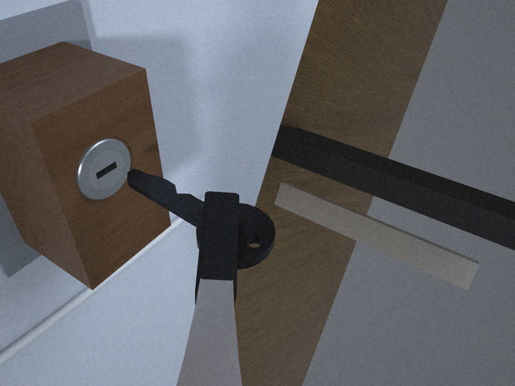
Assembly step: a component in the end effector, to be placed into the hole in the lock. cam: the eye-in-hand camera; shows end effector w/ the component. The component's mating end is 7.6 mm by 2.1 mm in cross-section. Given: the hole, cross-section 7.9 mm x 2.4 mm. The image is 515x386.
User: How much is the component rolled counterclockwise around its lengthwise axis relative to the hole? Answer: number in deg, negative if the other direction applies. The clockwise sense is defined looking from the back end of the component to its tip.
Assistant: +2
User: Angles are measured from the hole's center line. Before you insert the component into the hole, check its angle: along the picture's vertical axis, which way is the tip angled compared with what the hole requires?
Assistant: Up
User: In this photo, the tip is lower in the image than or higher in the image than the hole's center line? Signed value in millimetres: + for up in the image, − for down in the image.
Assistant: +3
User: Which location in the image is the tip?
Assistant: [131, 173]
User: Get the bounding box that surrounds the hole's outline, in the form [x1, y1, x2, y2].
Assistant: [95, 161, 116, 179]
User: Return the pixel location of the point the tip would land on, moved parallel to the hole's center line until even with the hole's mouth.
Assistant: [108, 162]
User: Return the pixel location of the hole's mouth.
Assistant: [106, 170]
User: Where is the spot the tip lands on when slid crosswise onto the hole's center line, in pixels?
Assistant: [128, 181]
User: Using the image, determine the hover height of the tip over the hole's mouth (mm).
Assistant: 10 mm
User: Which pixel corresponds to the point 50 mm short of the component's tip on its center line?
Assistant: [265, 251]
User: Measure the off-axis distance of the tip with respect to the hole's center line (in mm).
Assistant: 3 mm
